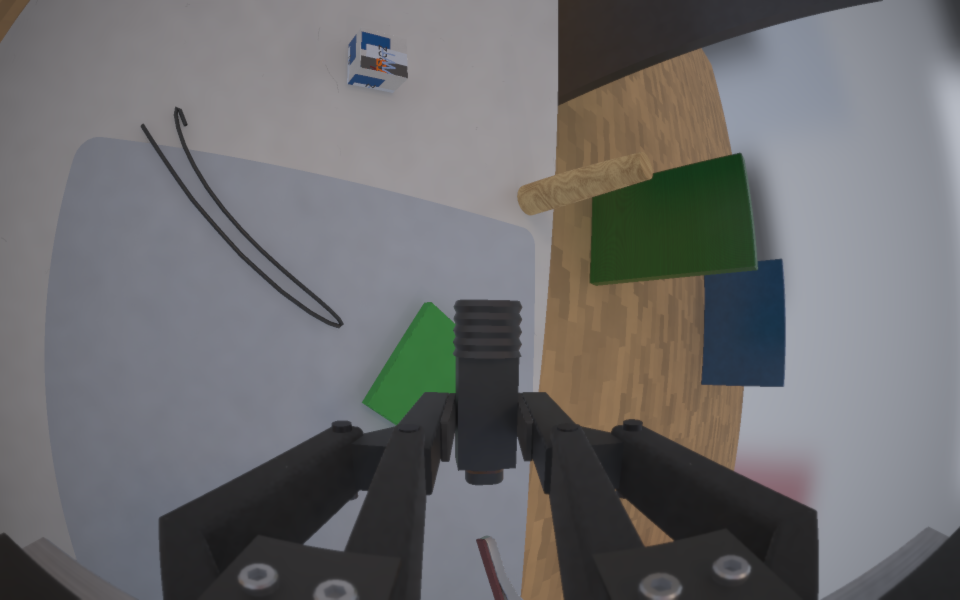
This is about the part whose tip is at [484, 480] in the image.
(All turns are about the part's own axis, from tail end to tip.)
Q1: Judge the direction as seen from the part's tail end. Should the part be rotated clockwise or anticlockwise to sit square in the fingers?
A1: clockwise
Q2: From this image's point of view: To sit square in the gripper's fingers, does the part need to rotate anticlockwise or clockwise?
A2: clockwise
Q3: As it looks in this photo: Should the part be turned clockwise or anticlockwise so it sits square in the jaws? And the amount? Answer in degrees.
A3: clockwise, 7.6°
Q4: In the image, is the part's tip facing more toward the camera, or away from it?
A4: away
